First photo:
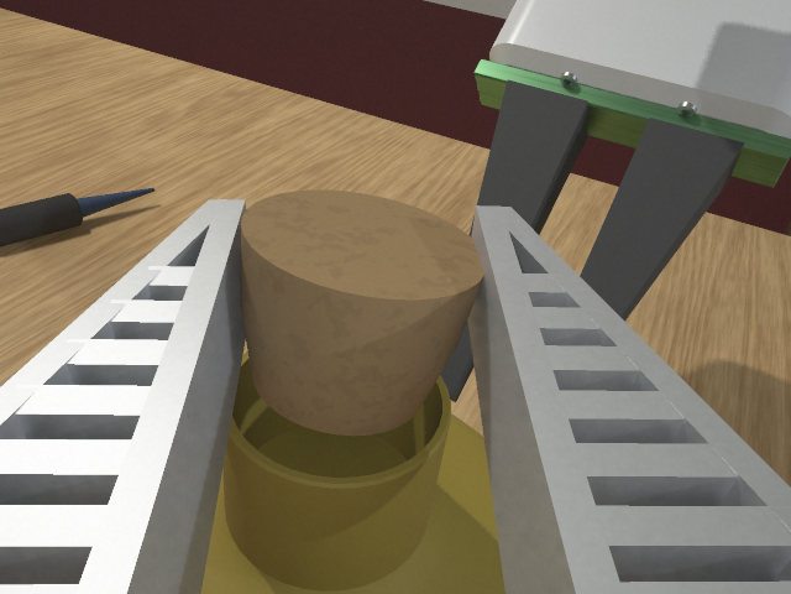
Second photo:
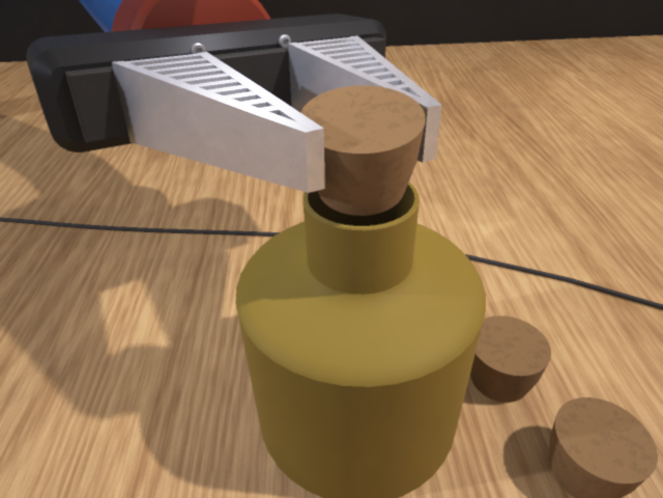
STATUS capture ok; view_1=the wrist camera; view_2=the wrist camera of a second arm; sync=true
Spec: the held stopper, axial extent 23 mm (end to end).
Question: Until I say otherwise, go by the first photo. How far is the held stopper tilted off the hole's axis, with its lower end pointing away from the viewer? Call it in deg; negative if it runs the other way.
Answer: -6.7

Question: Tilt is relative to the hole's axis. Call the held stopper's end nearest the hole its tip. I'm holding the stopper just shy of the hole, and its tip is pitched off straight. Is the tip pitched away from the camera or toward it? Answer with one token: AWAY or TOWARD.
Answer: TOWARD
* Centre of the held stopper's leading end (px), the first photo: (339, 378)
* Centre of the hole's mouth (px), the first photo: (338, 393)
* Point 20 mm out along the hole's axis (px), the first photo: (348, 282)
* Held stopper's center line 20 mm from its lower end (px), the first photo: (363, 255)
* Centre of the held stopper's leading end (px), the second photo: (361, 186)
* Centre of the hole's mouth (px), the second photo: (360, 195)
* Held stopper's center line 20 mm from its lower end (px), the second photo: (361, 125)
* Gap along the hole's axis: 3.1 mm
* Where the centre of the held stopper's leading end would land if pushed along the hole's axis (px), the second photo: (360, 195)
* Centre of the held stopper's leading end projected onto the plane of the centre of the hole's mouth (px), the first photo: (338, 393)
